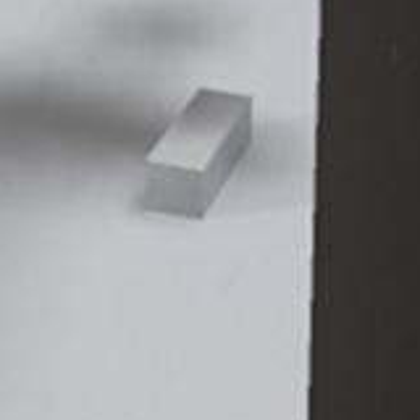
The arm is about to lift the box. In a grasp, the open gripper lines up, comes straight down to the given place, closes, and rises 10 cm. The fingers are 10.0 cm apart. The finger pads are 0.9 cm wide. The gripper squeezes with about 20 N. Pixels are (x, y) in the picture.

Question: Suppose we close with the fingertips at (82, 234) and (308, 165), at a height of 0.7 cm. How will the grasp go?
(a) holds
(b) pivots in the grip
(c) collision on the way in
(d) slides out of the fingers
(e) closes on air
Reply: d
